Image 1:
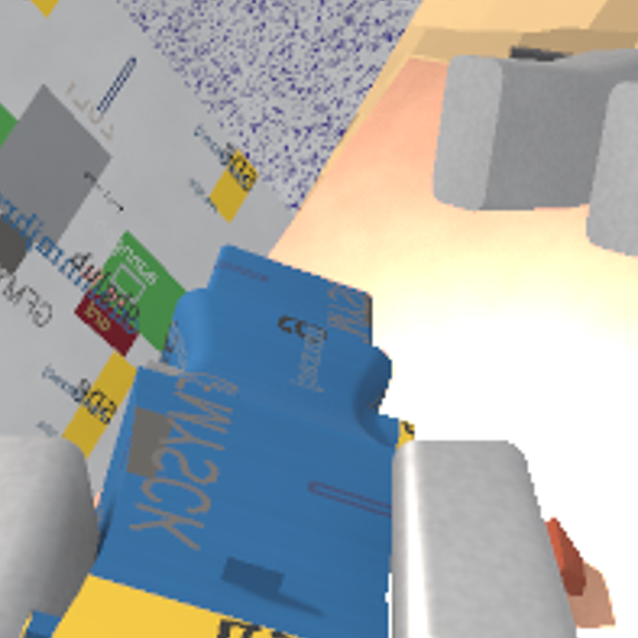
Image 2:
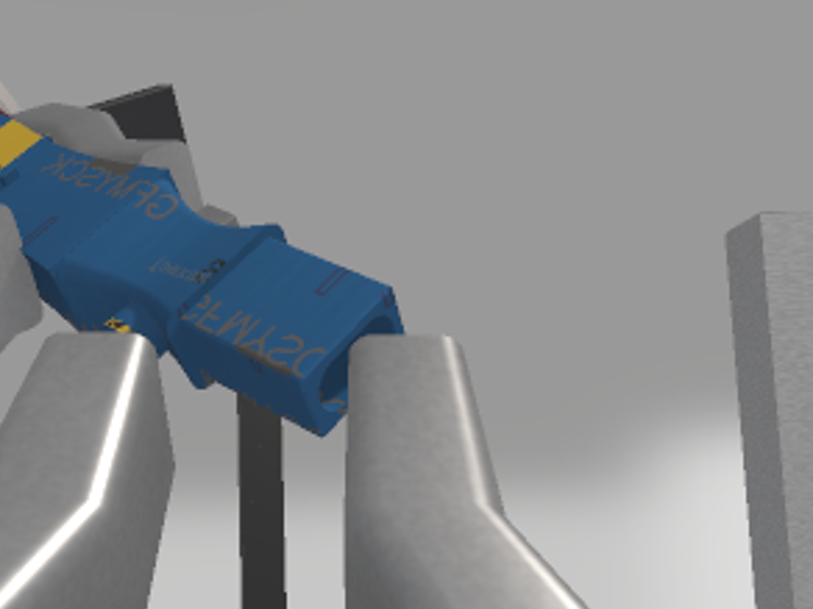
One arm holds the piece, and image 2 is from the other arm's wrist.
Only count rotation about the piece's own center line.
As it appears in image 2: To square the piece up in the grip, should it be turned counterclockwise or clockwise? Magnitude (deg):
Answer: clockwise, 20°

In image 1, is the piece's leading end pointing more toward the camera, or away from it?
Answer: away

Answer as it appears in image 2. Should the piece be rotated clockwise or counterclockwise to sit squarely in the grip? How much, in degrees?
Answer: clockwise, 20°
